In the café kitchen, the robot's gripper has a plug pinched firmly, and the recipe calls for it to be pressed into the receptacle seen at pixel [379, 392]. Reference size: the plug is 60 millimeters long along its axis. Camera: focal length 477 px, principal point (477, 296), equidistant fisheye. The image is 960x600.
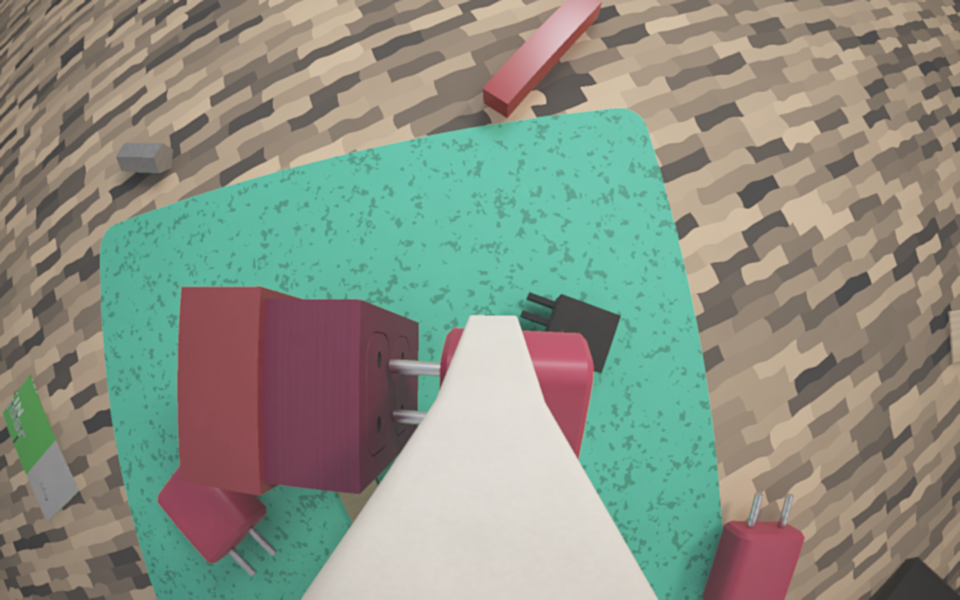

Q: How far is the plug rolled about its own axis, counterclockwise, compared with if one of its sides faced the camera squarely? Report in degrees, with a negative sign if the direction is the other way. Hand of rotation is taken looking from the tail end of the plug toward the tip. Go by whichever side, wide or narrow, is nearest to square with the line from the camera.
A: +35
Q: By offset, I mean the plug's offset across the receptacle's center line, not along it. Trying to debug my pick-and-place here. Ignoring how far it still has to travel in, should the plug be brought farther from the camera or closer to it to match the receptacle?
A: Closer
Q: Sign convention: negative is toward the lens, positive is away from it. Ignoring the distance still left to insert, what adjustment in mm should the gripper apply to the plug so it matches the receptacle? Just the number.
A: -13.2
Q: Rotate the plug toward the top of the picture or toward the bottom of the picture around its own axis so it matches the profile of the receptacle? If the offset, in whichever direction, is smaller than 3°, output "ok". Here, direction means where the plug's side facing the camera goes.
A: up
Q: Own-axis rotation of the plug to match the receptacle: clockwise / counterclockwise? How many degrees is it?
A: clockwise, 29°
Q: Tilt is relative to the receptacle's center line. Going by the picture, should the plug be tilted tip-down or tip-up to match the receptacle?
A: tip-down
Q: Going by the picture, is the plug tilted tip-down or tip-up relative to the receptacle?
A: tip-up
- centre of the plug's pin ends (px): (390, 391)
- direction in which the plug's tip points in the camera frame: [-1.00, -0.05, 0.05]
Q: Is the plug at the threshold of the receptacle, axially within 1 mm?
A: yes
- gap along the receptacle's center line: 0.6 mm
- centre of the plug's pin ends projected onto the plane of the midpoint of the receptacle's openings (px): (389, 391)
